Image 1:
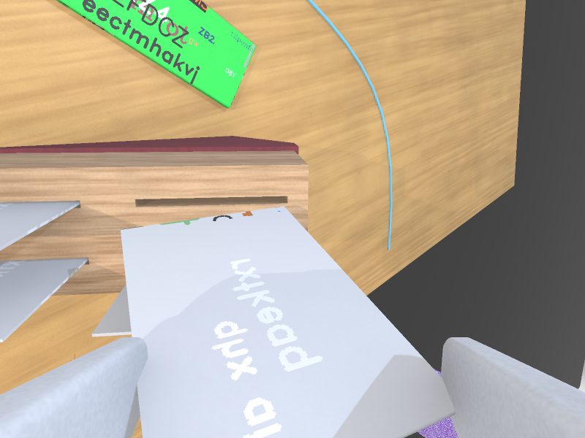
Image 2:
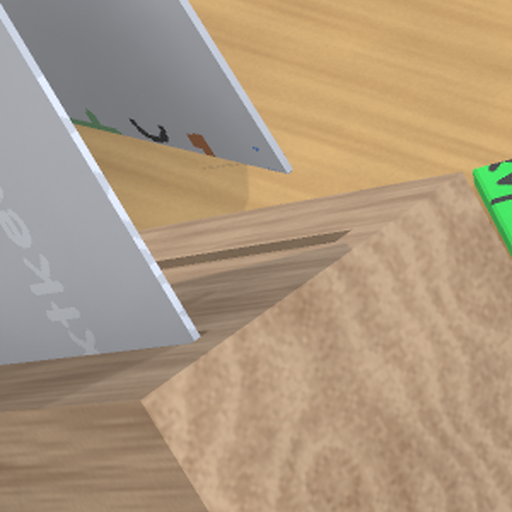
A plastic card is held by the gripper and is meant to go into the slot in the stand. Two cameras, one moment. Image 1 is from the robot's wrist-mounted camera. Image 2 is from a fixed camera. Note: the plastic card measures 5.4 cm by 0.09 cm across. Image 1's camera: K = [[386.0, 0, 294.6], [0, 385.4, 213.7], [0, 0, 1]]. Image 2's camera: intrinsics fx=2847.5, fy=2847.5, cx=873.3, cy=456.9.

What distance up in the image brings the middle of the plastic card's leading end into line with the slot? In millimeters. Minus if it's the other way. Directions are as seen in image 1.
1.4

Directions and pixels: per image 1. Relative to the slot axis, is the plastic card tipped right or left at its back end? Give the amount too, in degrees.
18° right

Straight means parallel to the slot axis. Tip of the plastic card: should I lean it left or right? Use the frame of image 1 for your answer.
Right.

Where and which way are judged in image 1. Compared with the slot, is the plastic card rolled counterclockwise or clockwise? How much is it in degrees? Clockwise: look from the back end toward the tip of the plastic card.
0°

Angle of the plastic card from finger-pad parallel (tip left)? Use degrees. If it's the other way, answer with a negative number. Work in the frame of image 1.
24

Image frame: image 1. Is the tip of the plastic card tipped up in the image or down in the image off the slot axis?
Up

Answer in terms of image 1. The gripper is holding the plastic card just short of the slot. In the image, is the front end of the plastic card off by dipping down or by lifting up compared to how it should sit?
up
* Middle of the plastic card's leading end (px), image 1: (208, 217)
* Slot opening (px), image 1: (213, 201)
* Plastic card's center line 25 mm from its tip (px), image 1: (229, 257)
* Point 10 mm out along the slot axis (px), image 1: (210, 208)
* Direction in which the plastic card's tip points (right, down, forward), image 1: [-0.41, -0.44, 0.80]
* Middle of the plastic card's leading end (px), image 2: (142, 137)
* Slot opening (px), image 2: (224, 254)
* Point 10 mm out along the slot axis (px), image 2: (182, 183)
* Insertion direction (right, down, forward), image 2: [0.43, 0.83, 0.35]
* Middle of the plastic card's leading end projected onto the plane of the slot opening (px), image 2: (215, 260)
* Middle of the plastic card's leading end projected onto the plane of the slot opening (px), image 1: (213, 205)
